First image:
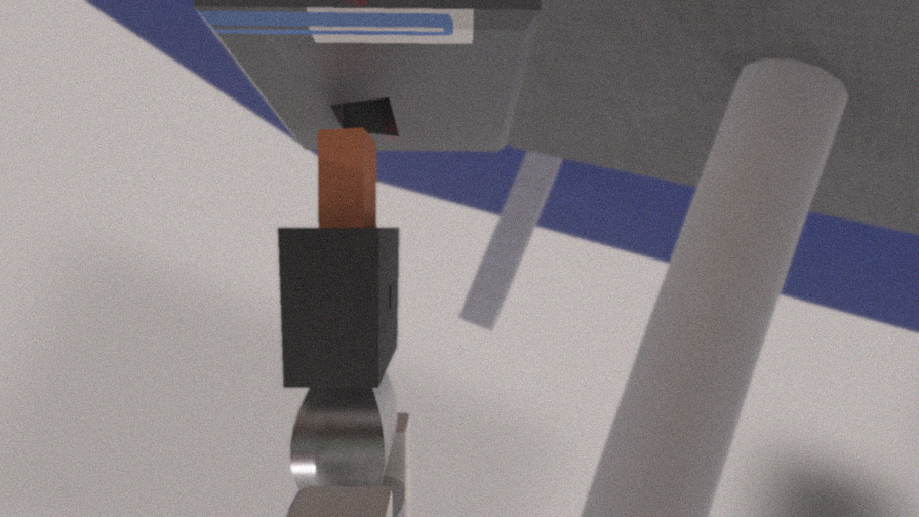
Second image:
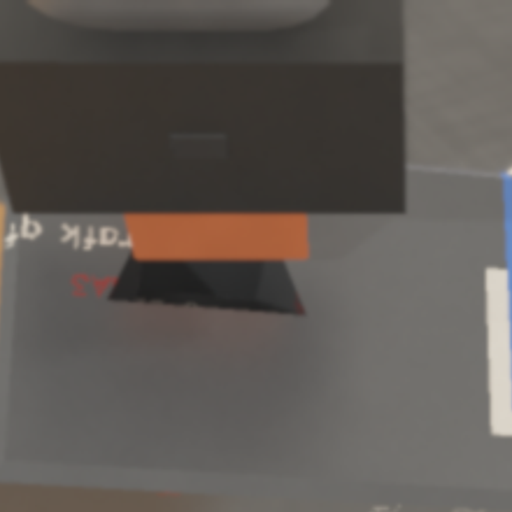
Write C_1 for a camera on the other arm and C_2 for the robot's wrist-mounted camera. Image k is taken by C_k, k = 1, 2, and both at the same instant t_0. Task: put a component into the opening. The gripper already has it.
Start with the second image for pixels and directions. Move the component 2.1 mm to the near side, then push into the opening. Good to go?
Not yet. Swing the component's tail end 9.5 deg right, pivoting on its leading end. Then make that move, and slide it straight in.

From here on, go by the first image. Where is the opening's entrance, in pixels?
(365,118)

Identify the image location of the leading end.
(347,134)

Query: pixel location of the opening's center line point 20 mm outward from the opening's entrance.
(362,288)

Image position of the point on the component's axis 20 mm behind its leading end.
(348,306)

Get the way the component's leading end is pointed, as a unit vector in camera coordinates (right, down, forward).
[0.00, -1.00, -0.05]

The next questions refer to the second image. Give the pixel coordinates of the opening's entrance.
(208,266)

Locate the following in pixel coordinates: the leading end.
(222,229)

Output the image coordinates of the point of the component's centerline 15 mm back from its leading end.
(206,110)

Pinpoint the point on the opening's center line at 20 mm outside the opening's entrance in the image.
(236,112)

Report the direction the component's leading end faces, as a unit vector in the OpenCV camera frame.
[-0.02, 0.30, 0.95]

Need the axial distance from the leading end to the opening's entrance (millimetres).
2.2

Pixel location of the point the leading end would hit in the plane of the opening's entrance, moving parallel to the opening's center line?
(219,244)

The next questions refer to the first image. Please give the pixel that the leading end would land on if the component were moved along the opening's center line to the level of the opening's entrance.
(347,116)
